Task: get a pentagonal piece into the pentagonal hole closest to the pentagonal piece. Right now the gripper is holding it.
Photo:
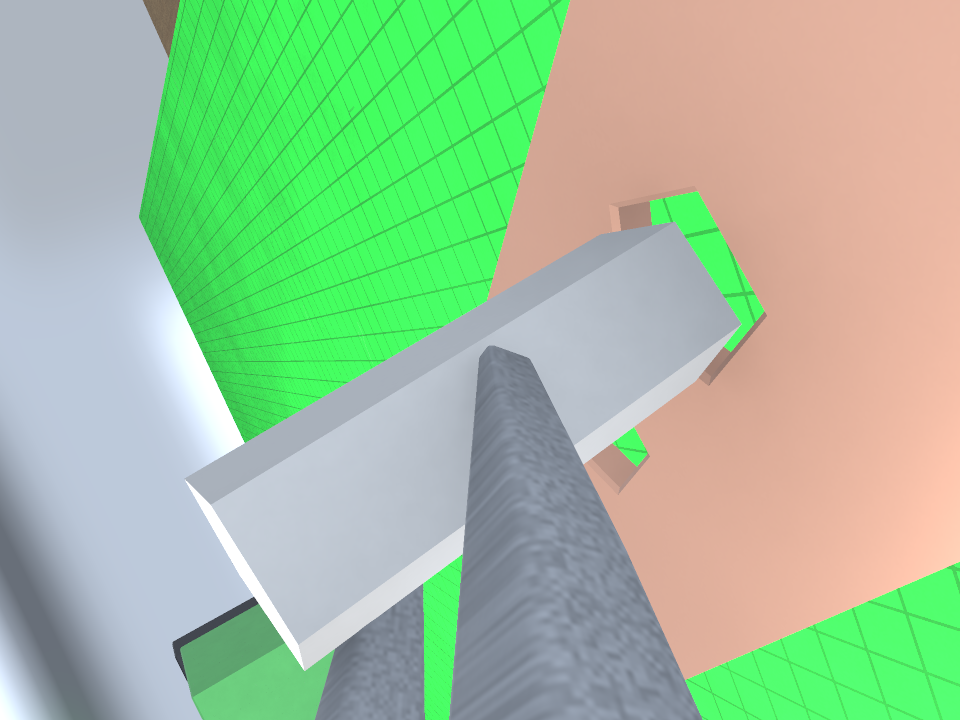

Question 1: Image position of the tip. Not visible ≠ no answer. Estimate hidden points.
(663, 298)

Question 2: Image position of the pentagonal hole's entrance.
(676, 283)

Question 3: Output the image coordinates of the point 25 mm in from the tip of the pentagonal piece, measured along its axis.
(539, 380)

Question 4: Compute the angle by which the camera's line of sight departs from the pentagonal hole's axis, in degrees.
53

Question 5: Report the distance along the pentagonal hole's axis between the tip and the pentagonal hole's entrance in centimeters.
0.30 cm

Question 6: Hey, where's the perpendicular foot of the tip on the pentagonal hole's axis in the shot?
(661, 290)

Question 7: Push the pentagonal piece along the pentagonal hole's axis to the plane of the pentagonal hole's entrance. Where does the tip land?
(677, 291)

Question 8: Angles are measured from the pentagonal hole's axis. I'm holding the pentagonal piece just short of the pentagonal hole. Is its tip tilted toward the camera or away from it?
Away from the camera.

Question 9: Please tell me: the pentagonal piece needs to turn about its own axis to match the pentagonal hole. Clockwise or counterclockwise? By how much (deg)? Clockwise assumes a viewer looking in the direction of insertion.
0°

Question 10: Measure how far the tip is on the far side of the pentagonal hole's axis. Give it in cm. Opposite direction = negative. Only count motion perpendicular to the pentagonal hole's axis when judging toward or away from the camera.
0.05

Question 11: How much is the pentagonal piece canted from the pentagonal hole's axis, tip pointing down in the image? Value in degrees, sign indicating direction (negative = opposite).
-5

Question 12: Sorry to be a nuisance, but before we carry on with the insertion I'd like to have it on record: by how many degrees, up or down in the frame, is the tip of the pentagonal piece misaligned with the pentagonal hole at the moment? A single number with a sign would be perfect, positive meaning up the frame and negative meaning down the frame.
+5°

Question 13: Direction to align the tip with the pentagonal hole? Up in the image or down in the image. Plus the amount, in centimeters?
0.12 cm up

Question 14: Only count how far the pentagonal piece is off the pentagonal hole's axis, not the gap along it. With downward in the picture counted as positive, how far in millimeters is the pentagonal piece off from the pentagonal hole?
+1.2 mm
